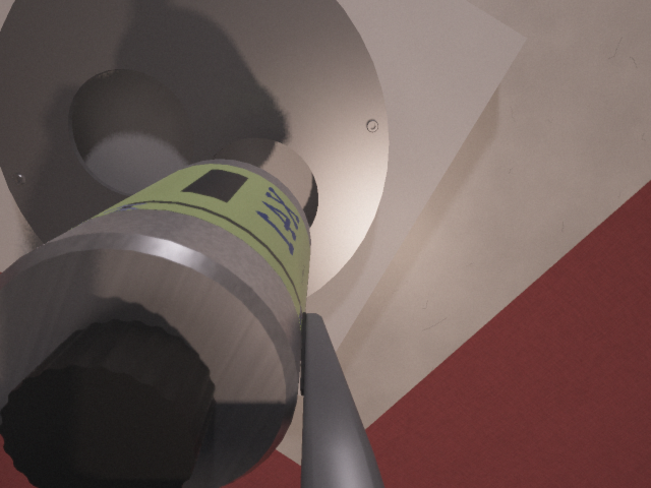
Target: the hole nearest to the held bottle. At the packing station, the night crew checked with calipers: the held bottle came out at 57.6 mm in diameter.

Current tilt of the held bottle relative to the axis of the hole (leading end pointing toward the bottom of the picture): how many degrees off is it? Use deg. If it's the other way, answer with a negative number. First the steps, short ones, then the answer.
Leading end at (229, 241)
50 mm back along its center line: (182, 313)
If it were straight, that would be at (182, 311)
The difference has a component of 2.2 px toward the bottom of the picture
At about 3.78 px/mm, that's 2.2 / 3.78 = 0.6 mm
Its back end leans asin(0.6 / 50) = 1° that way, so its leading end points toward the top of the picture
Answer: -1
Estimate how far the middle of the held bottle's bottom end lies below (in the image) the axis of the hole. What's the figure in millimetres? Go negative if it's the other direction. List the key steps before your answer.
Leading end at (229, 241), hole at (259, 198)
Gap along the axis ≈ 72.9 mm
Pushed straight in, it lands at (260, 194)
Its miss has a component of 4.6 px toward the top of the picture
Scale that way ≈ 1.9 px/mm
Offset = 4.6 / 1.9 = 2.4 mm
Answer: -2.4
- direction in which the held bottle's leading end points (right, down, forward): [0.00, -0.35, 0.94]
